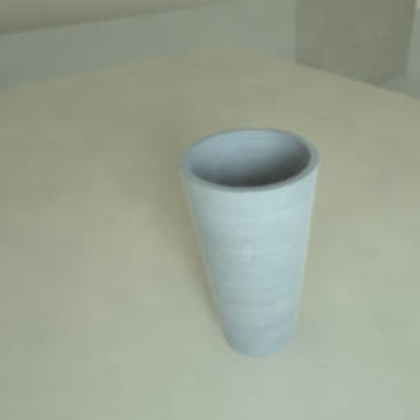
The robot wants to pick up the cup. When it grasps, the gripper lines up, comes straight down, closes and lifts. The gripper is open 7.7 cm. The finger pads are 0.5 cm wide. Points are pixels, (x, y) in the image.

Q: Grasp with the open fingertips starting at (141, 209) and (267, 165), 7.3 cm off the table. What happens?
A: The fingers miss it, and close on air.
